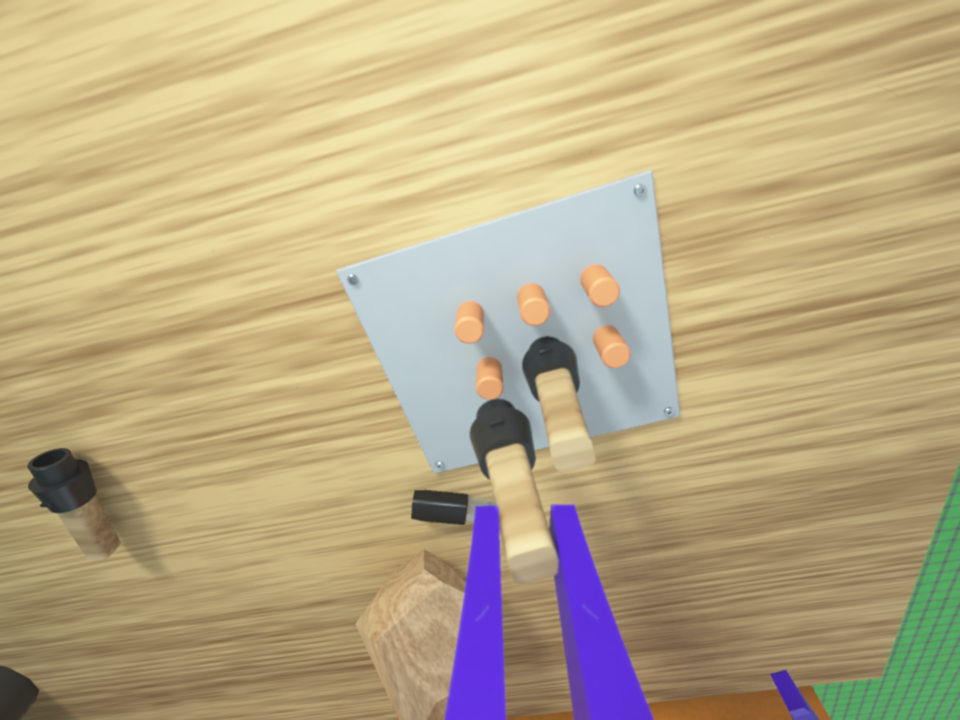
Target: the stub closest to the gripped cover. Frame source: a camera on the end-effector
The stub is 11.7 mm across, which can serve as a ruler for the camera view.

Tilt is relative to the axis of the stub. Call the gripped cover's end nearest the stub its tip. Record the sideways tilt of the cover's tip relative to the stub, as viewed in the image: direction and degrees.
Left, 7°

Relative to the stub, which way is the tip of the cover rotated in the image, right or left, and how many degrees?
Left, 7 degrees

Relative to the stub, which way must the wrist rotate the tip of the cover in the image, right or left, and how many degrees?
Right, 7 degrees

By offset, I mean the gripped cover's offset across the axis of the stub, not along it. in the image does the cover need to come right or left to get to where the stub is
left

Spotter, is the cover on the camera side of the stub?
No
